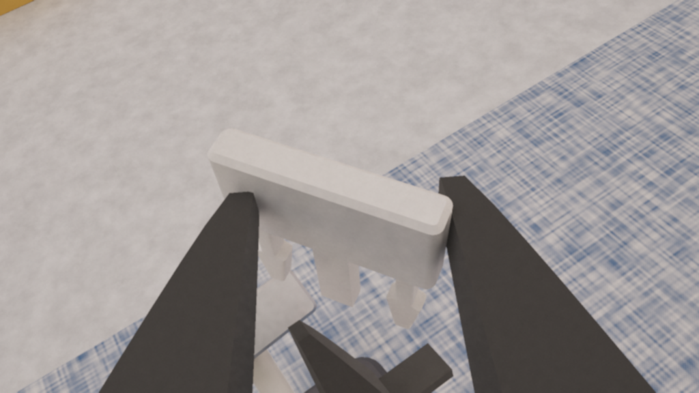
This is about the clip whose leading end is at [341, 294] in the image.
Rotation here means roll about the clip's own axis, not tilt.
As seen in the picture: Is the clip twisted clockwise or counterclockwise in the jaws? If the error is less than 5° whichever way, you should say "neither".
clockwise

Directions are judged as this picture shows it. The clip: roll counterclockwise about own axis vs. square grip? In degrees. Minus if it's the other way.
-27
